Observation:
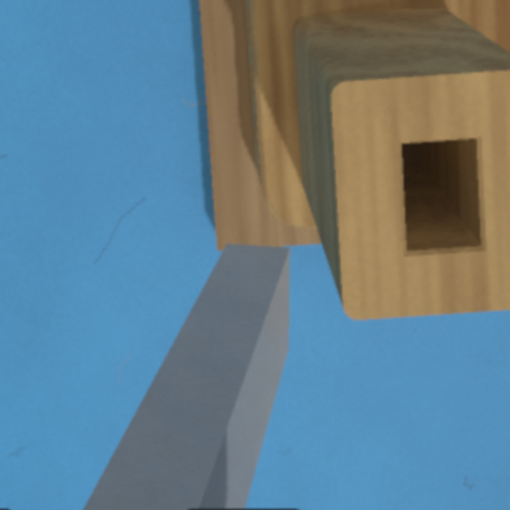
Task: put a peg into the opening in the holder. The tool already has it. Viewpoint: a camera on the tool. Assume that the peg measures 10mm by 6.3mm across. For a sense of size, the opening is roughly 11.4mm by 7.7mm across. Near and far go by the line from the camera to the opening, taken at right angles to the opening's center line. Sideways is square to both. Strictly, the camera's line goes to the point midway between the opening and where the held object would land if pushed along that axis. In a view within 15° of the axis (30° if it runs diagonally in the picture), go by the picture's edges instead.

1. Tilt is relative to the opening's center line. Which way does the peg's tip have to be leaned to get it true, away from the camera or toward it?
Toward
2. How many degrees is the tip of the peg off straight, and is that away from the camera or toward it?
8°, away from the camera
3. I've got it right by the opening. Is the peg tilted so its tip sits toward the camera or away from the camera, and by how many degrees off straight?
Tip away from the camera, 8°
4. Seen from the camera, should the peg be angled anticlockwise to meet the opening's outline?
Yes
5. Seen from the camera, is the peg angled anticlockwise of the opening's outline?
No
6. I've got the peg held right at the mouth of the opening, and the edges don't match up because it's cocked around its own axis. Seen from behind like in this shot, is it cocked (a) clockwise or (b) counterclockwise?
a
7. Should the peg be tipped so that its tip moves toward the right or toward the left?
Its tip should move toward the left.
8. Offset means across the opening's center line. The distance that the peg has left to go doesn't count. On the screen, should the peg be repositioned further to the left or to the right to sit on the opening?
It should be repositioned further to the right.
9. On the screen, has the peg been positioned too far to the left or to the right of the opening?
It has been positioned too far to the left.
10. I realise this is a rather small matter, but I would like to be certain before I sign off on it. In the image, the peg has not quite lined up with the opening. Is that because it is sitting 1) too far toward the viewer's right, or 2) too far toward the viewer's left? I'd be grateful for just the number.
2
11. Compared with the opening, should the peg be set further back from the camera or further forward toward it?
Further forward
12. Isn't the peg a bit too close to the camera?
No
